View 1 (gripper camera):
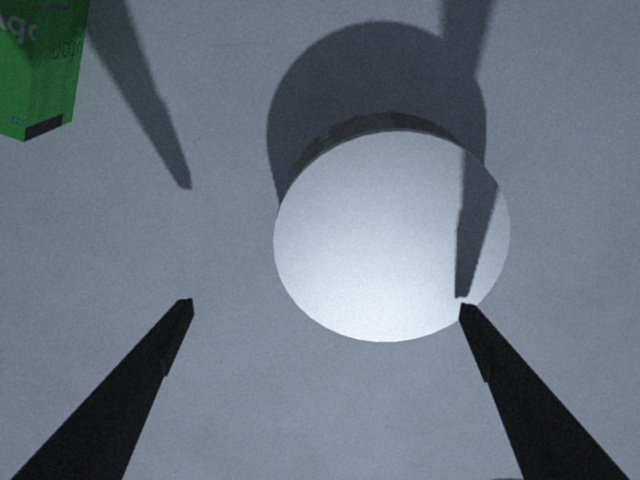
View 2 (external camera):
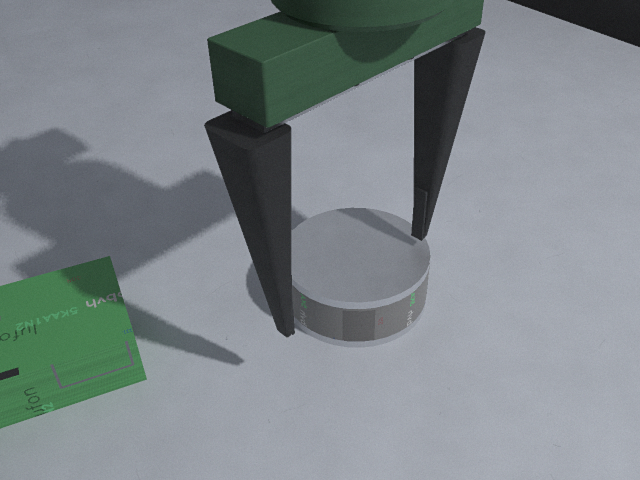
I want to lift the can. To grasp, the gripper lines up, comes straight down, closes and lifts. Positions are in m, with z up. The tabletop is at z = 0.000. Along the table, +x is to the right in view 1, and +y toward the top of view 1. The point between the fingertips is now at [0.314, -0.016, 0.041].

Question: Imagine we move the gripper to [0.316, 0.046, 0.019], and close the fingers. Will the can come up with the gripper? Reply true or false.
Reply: false

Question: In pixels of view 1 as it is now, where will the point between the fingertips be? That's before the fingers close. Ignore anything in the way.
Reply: [333, 128]
